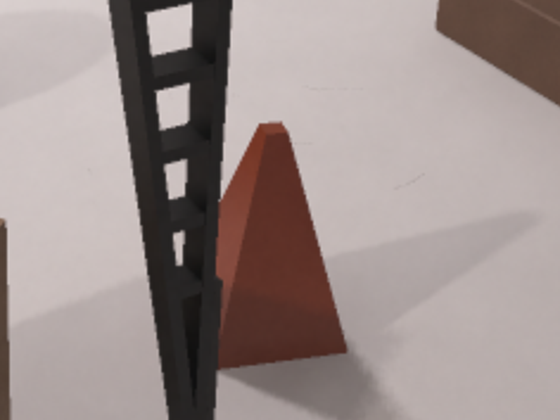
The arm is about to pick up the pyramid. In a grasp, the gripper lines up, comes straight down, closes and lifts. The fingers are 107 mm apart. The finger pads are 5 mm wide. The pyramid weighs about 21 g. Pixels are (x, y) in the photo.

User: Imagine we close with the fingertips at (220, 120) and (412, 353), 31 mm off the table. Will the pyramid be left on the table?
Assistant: No.
